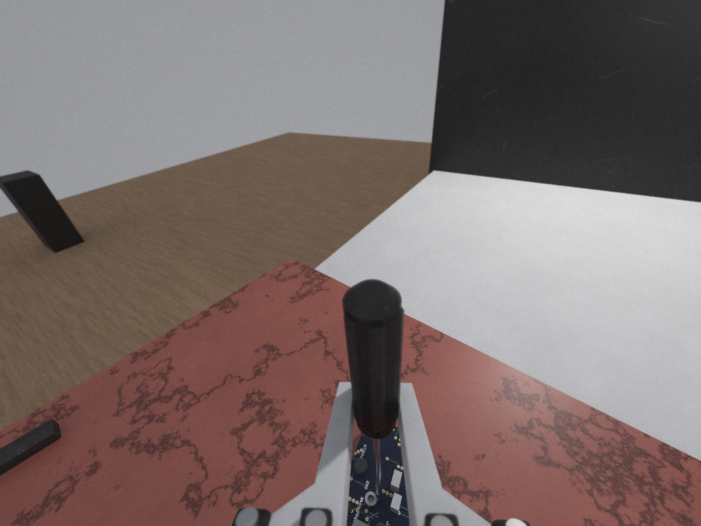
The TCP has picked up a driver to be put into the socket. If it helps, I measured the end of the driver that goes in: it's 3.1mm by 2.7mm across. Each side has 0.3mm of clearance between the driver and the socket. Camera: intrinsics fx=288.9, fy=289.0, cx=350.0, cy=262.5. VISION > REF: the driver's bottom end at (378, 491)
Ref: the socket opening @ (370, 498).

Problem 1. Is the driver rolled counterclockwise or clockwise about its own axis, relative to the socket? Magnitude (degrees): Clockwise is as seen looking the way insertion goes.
Hard to tell from this view: probably between 8° counterclockwise and 48° counterclockwise. A closer look or another angle would help.
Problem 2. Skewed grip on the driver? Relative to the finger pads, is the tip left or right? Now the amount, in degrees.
0°
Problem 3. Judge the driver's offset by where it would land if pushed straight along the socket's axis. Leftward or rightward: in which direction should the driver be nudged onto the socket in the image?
Leftward
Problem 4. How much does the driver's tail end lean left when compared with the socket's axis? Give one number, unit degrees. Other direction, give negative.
0
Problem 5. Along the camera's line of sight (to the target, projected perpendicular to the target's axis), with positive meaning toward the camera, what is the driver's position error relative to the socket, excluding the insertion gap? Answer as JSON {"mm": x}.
{"mm": -2}
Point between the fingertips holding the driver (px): (375, 397)
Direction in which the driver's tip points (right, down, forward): [0.07, 0.82, 0.57]
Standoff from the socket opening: 2 mm
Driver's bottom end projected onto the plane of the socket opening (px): (378, 493)
